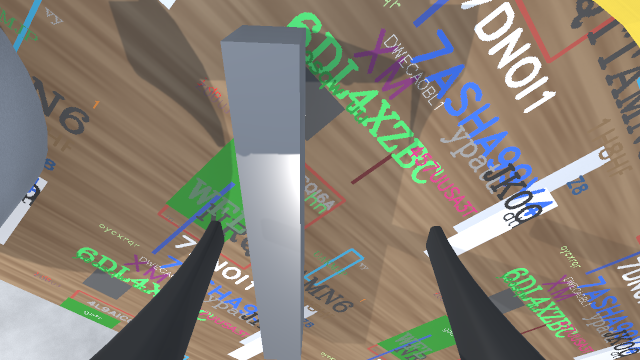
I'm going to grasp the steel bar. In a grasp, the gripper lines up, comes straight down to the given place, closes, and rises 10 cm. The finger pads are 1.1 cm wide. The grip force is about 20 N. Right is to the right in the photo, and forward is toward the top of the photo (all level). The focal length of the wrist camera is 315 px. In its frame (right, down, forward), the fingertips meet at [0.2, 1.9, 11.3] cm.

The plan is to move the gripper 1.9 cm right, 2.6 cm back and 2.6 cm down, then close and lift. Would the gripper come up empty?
Yes.
